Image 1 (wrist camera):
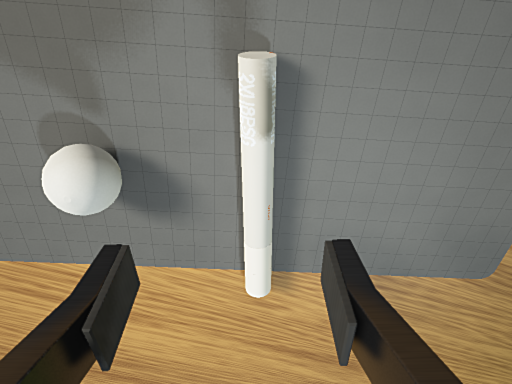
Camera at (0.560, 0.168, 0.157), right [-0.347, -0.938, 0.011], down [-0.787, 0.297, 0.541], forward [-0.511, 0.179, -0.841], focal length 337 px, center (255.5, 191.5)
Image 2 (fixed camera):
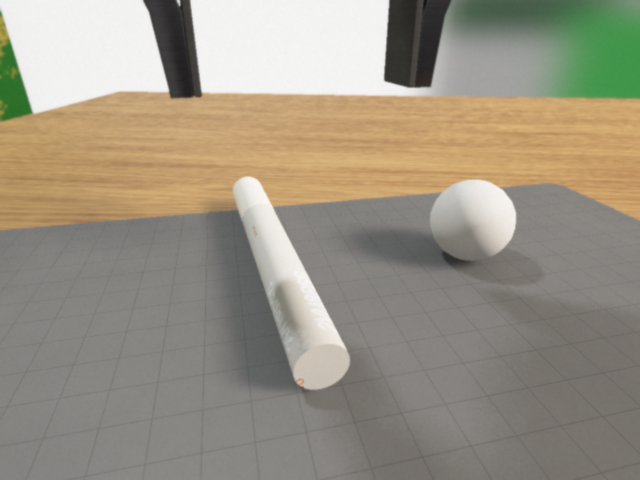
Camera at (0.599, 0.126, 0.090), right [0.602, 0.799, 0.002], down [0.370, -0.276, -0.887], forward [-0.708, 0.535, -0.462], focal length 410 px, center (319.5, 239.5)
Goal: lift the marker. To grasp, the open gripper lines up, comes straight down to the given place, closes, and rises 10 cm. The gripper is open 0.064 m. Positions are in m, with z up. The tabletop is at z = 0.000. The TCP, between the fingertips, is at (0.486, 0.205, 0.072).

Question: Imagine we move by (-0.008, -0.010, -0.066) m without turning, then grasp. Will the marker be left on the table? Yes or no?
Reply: No

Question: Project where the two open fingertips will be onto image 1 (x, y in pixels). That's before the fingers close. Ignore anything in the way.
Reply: (197, 177) and (322, 174)
